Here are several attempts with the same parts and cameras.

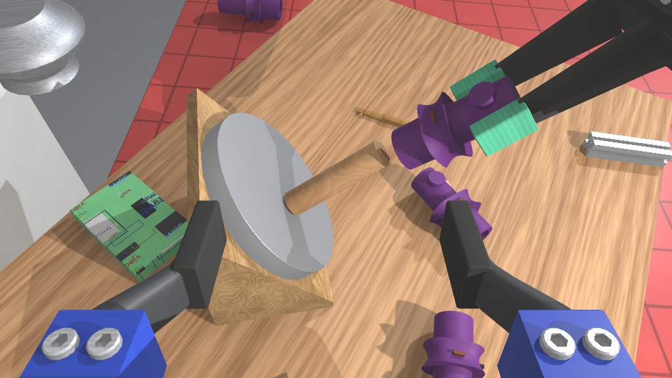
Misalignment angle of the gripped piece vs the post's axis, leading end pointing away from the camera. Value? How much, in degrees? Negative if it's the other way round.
10

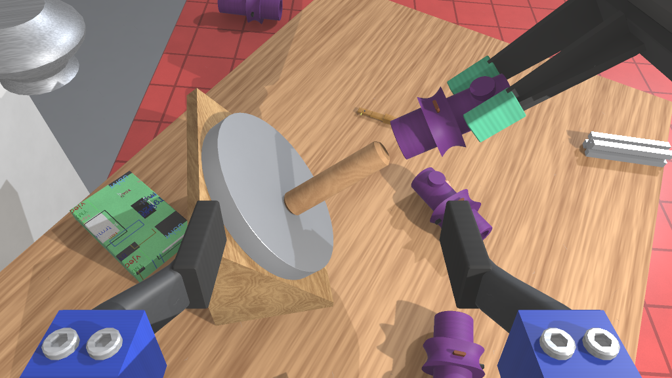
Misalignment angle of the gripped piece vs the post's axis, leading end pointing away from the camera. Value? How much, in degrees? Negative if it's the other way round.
-6

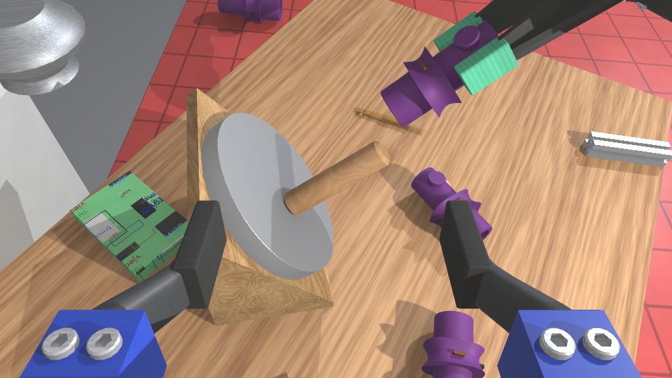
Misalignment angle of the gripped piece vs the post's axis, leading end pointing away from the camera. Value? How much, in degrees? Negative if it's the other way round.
-4

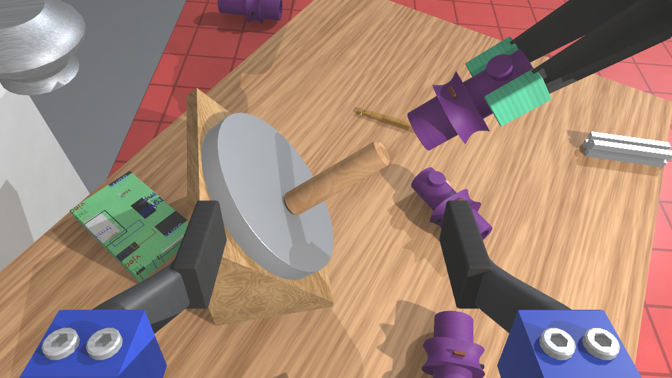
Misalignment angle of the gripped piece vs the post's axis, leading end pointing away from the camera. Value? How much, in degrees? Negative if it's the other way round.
0

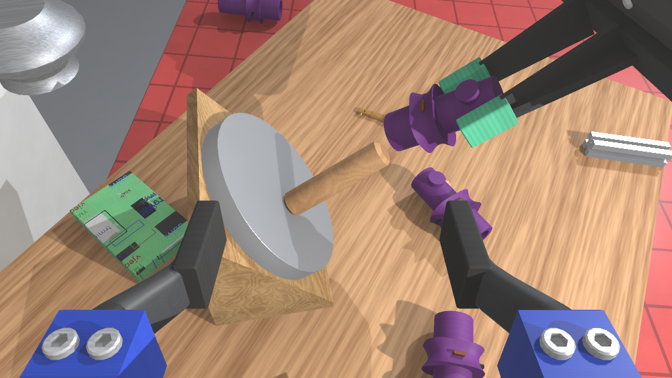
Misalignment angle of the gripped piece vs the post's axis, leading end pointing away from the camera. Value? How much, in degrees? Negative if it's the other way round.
14

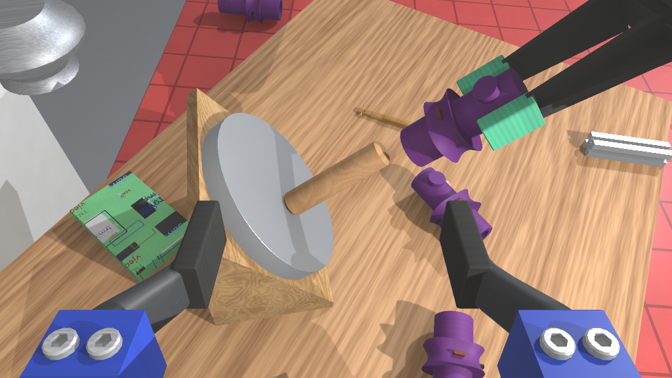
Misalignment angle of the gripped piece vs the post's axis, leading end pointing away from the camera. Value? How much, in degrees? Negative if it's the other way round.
14
